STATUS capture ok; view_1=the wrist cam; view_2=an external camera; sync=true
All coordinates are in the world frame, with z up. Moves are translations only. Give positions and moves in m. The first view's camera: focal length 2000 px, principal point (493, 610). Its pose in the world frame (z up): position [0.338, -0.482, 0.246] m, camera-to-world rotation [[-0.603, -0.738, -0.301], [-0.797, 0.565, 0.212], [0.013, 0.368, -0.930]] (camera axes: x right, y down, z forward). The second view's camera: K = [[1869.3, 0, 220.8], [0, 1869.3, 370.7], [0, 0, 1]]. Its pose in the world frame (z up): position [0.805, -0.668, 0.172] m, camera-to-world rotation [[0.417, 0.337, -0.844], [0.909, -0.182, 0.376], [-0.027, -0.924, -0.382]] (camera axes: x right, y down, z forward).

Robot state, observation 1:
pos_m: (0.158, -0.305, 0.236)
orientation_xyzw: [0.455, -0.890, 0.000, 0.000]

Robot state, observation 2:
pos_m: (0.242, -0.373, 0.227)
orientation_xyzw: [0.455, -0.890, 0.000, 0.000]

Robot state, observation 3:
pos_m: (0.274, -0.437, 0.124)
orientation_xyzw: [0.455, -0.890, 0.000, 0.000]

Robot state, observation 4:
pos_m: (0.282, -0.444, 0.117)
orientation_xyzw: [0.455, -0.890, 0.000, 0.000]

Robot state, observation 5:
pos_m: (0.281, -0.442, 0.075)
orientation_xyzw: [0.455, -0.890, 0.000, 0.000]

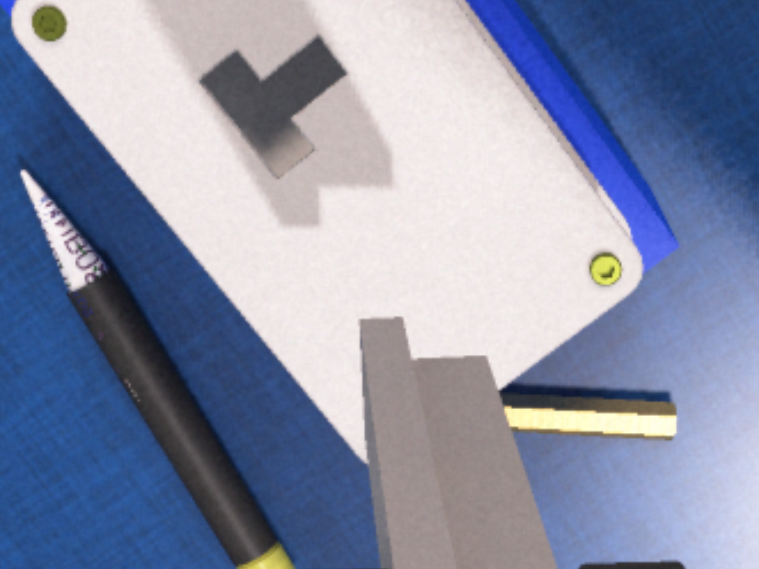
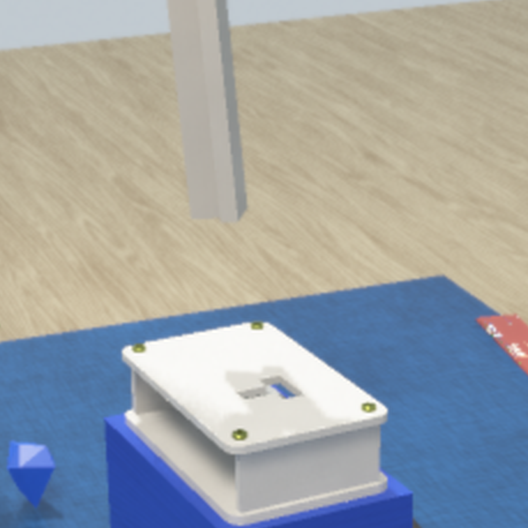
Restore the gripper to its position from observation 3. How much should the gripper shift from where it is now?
(-0.007, 0.005, 0.049)
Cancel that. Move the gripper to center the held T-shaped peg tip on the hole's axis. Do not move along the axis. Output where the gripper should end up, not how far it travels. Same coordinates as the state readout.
(0.318, -0.444, 0.075)
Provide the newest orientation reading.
[0.455, -0.890, 0.000, 0.000]
